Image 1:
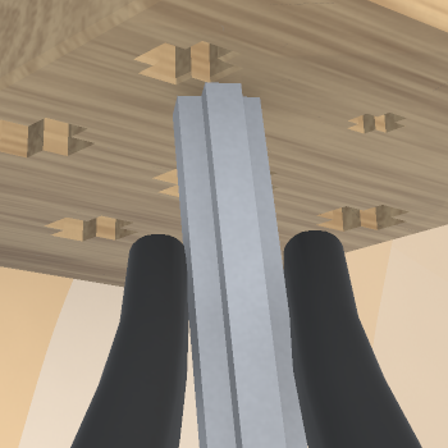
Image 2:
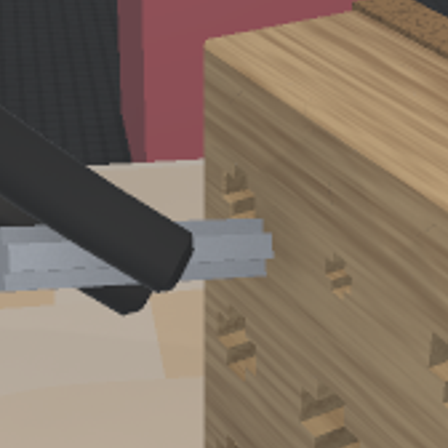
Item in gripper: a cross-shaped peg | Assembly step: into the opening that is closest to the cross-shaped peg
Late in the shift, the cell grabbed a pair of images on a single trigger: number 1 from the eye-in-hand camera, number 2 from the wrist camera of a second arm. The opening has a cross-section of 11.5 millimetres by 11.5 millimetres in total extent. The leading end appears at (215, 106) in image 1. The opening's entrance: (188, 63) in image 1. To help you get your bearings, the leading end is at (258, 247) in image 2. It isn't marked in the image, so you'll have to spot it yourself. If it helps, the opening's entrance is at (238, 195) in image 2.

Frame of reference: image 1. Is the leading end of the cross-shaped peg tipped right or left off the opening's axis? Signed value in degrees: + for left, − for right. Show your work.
Leading end at (215, 106)
30 mm back along its center line: (239, 321)
If it were straight, that would be at (222, 337)
The difference has a component of 16.7 px right
At about 8.39 px/mm, that's 16.7 / 8.39 = 2.0 mm
Its rear end leans asin(2.0 / 30) = 4° that way, so its leading end points left
Final answer: 4
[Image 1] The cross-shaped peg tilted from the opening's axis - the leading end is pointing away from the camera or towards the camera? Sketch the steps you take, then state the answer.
If it were straight, the cross-shaped peg would be seen about 69° from end-on
It's seen about 58° from end-on
Its rear end leans 69 - 58 = 11° towards the camera, so its leading end points away from the camera
Final answer: away
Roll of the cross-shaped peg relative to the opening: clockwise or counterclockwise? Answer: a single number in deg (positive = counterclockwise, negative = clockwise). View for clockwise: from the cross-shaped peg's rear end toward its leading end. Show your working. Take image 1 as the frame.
Across its leading end, its midline runs from (175, 105) to (256, 106)
Matched to the opening, that would run from (183, 93) to (246, 118)
So it's rolled about 31° counterclockwise
Final answer: 31
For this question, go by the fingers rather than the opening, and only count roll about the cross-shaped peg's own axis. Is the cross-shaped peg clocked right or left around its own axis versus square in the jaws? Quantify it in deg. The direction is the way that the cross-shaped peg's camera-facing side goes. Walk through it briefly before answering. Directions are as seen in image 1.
Across its leading end, its midline runs from (175, 105) to (256, 106)
Square in the fingers, that would run from (174, 109) to (257, 102)
So it's rolled about 11° right
Final answer: right, 11°
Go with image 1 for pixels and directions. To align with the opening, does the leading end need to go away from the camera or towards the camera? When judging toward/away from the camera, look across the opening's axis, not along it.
towards
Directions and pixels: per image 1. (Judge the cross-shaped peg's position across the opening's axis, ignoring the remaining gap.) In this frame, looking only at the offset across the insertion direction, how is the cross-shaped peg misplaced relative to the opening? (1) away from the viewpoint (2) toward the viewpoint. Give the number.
1
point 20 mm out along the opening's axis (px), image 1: (191, 220)
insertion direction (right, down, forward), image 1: [-0.01, -0.90, 0.44]
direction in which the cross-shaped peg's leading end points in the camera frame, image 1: [-0.08, -0.79, 0.61]
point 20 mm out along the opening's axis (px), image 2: (146, 220)
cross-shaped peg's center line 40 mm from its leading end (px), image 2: (60, 257)
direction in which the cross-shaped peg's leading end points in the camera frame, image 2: [0.85, -0.05, 0.52]
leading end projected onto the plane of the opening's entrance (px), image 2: (264, 245)
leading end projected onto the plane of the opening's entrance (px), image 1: (215, 96)
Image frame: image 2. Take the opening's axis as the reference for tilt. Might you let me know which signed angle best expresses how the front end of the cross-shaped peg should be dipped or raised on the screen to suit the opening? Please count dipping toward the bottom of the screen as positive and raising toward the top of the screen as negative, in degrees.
-12°
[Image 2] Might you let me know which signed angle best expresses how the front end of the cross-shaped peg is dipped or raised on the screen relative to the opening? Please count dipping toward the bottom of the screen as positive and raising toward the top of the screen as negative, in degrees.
+12°
